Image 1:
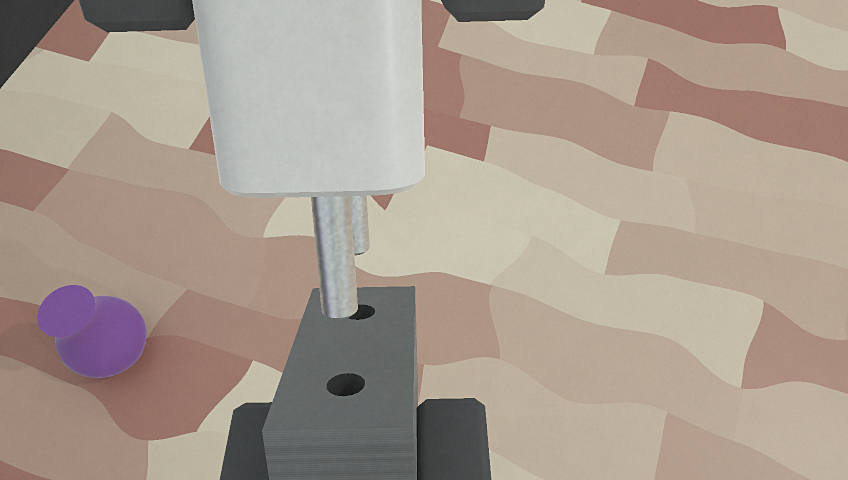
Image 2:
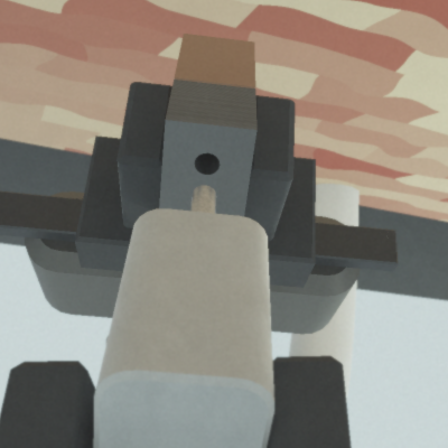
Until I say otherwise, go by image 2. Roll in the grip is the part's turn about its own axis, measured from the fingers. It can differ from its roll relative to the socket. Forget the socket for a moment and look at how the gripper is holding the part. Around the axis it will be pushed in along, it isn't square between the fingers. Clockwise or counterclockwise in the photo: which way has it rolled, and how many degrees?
clockwise, 8 degrees
